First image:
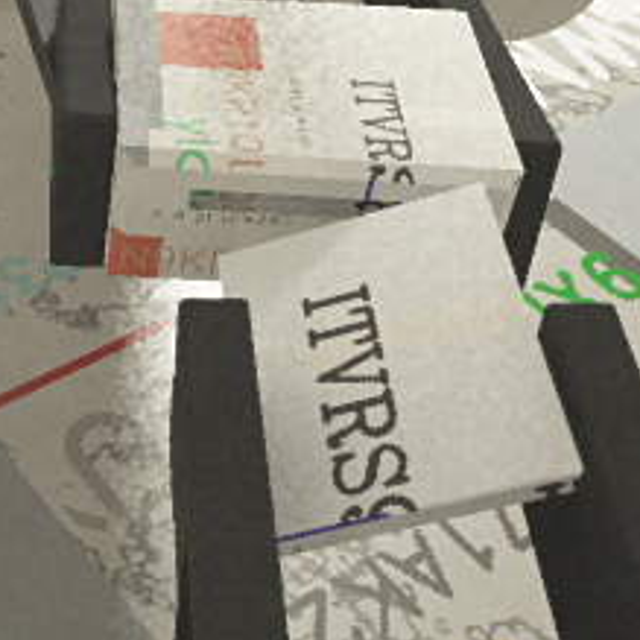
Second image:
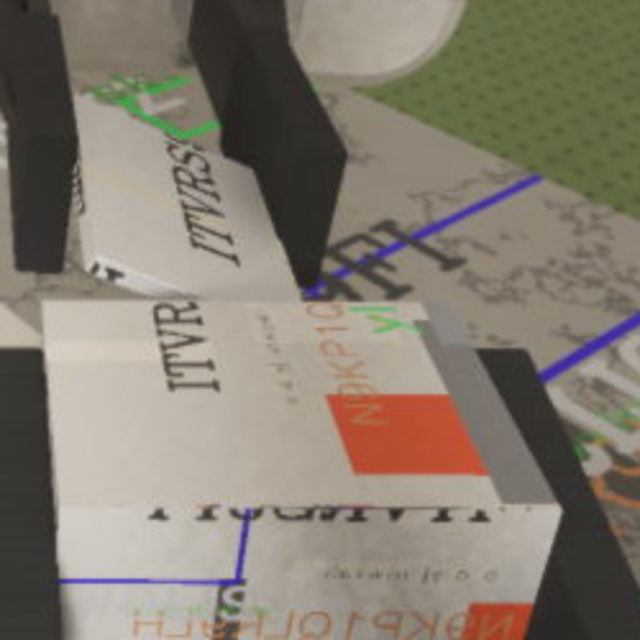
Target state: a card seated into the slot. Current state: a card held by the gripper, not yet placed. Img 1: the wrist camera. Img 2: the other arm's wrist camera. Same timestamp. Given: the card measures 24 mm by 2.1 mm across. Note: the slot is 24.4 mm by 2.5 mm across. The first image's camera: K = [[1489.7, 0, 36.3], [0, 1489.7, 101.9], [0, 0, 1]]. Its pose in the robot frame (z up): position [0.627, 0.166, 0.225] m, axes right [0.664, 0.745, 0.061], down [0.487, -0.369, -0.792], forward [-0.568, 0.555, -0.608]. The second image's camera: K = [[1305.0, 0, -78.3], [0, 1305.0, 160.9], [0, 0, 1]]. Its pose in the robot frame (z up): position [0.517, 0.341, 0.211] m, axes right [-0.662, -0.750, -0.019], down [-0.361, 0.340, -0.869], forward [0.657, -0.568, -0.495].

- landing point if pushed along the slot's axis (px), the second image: (209, 329)
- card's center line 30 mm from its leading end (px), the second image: (162, 146)
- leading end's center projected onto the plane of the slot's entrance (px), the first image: (345, 203)
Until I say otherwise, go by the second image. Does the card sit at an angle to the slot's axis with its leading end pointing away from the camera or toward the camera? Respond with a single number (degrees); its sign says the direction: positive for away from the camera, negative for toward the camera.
1
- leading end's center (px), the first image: (349, 226)
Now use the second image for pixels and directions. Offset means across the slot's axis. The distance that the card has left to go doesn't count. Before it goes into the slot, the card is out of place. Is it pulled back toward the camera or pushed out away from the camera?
Pulled back
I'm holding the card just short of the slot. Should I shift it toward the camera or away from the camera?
I should shift it away from the camera.
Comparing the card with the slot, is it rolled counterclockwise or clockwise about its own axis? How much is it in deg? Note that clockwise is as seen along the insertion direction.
counterclockwise, 26°
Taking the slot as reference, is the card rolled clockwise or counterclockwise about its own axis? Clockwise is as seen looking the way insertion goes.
counterclockwise
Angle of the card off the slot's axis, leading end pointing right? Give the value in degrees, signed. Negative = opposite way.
0
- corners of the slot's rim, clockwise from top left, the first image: (190, 189), (459, 205), (452, 226), (187, 209)
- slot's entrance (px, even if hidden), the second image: (229, 335)
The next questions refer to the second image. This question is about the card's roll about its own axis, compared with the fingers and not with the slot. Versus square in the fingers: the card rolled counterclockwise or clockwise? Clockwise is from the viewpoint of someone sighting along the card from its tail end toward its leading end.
counterclockwise
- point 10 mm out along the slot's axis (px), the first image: (337, 285)
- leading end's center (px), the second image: (203, 309)
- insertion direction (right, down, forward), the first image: [0.02, -0.61, 0.79]
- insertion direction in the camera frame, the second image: [-0.03, 0.50, -0.87]
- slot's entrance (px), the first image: (322, 207)
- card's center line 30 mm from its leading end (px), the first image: (411, 496)
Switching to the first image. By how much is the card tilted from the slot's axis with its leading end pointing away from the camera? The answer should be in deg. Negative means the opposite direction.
1
